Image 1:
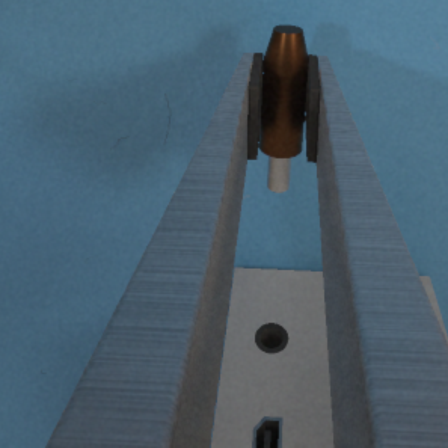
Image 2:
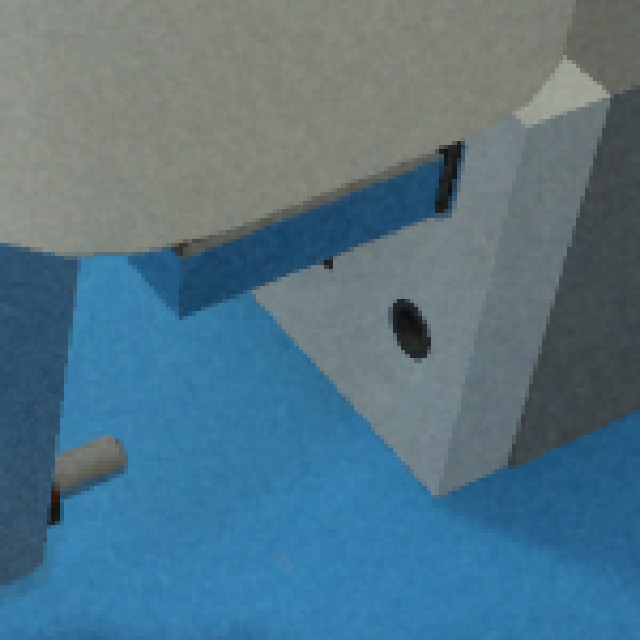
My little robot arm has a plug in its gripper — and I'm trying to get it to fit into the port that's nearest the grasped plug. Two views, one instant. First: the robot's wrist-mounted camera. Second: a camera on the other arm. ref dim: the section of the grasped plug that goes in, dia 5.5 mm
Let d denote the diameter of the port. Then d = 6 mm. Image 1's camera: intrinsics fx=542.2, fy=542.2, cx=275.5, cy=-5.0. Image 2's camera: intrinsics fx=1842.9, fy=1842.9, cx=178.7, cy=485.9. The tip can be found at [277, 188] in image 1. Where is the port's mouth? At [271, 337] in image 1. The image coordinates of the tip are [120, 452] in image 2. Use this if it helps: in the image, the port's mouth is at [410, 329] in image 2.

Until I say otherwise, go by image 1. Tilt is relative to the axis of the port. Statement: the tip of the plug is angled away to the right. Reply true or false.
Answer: false
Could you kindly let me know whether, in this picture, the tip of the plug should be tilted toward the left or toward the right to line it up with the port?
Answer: The tip should be tilted toward the right.
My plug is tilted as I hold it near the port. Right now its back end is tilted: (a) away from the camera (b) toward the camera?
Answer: a
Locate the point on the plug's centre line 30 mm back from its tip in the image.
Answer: [285, 71]
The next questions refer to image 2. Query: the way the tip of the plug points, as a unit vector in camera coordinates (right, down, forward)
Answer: [0.87, -0.38, 0.32]
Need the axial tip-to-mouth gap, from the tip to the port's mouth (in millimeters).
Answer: 45 mm
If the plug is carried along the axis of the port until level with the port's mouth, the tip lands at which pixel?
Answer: [406, 334]
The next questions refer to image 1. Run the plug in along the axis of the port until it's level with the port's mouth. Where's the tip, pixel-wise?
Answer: [273, 333]
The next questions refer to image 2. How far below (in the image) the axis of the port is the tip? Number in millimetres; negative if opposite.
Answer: 1
